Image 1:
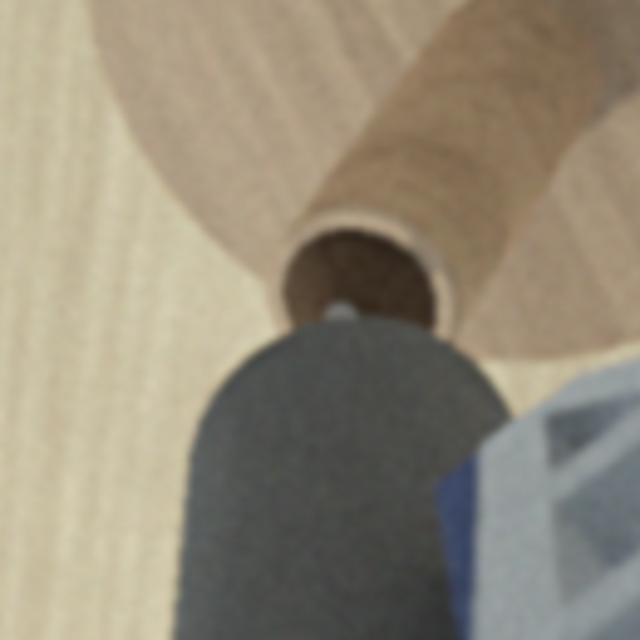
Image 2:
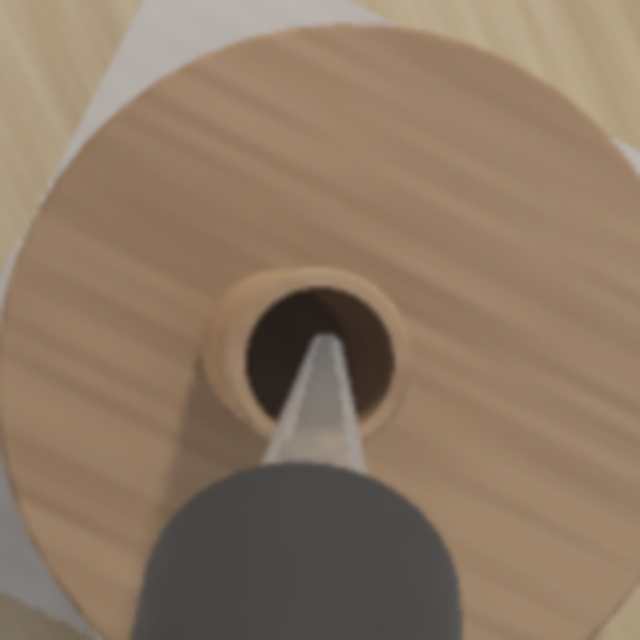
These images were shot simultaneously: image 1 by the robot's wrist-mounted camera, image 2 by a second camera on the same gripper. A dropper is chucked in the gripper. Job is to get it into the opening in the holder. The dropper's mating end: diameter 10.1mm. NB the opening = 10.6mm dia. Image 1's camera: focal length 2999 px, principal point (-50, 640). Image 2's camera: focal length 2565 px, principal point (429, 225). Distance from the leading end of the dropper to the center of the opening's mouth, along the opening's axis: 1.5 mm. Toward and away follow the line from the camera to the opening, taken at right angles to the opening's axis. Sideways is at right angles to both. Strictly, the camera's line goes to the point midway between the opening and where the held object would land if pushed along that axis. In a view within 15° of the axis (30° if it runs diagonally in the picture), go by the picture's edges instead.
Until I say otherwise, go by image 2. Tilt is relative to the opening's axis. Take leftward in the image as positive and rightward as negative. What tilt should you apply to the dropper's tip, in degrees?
7.0°
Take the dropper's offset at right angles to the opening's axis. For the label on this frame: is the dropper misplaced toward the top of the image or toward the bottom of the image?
Top
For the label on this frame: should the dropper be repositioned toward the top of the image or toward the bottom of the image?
Bottom
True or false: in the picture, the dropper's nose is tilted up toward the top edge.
True
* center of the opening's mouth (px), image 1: (359, 301)
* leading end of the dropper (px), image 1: (340, 319)
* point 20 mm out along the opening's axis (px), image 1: (260, 447)
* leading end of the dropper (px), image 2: (326, 347)
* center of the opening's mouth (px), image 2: (319, 361)
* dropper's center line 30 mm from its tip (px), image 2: (306, 549)
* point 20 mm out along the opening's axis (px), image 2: (348, 371)
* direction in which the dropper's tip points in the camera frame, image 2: [0.00, -0.35, 0.94]
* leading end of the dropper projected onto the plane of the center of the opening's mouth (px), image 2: (324, 347)
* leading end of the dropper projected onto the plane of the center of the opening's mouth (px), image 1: (347, 309)
